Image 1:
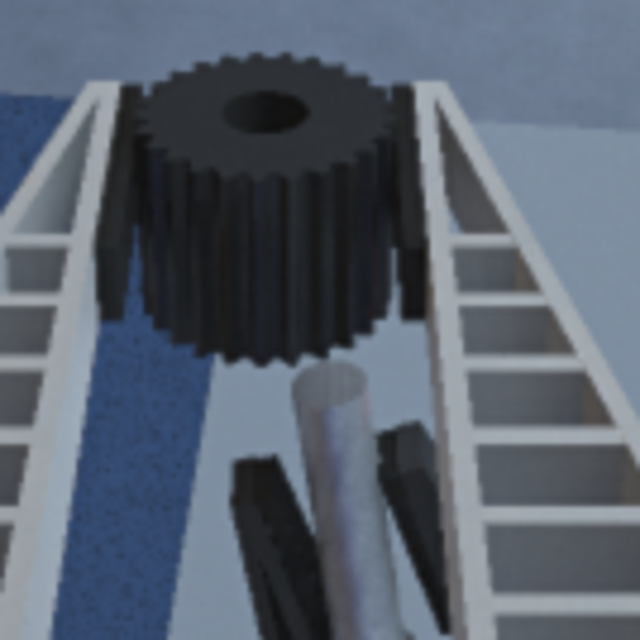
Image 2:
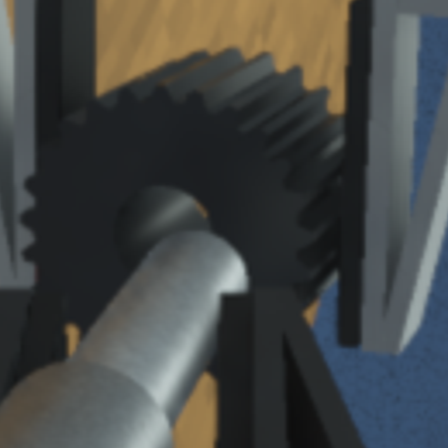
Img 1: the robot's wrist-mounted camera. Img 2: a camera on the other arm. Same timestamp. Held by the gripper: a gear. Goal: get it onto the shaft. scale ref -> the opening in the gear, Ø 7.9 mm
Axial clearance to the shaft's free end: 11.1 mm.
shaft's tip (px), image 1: [328, 383]
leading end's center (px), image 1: [267, 293]
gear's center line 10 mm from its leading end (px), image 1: [266, 201]
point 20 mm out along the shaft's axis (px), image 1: [301, 206]
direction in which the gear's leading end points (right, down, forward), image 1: [0.00, 0.90, 0.44]
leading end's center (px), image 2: [162, 237]
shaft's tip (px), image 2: [194, 281]
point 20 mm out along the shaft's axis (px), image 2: [237, 215]
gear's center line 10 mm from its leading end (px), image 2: [202, 208]
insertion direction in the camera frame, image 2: [-0.15, 0.23, -0.96]
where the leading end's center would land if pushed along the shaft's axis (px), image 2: [133, 275]
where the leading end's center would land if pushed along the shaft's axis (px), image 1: [283, 389]
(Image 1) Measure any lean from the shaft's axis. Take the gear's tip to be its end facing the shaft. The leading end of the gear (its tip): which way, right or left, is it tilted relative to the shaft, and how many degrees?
Left, 8°
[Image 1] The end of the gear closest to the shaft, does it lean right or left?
It leans left.
